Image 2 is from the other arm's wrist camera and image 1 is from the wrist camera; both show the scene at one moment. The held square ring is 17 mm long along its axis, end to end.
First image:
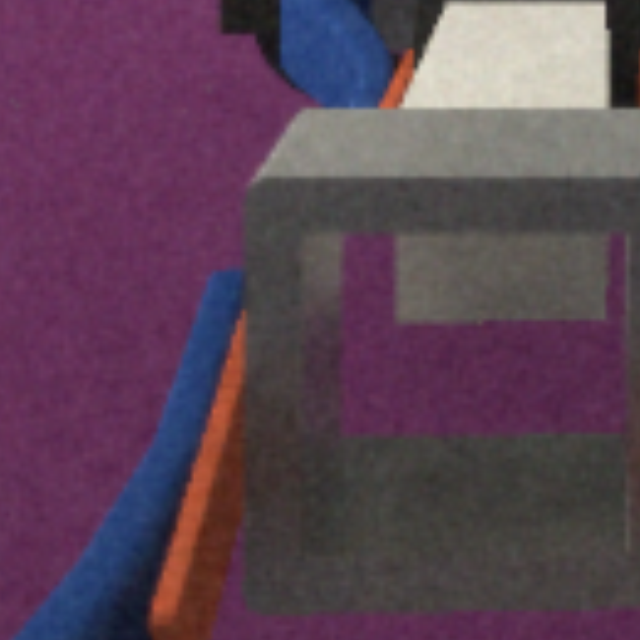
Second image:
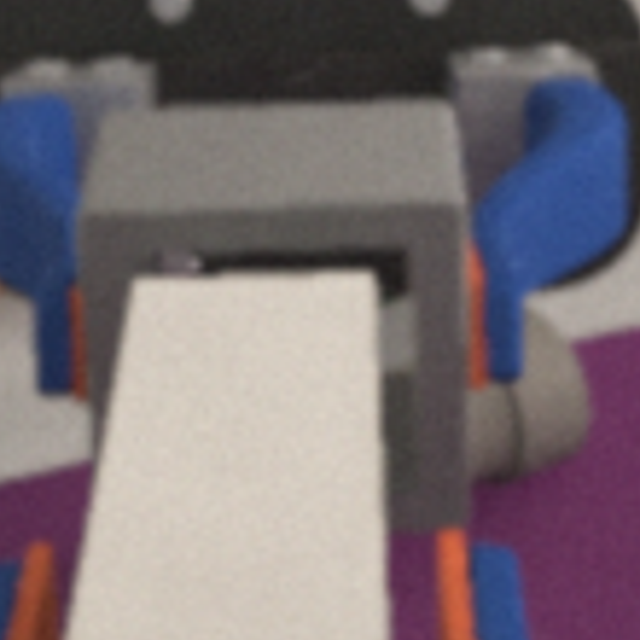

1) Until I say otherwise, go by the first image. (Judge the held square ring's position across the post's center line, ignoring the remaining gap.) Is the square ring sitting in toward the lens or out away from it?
out
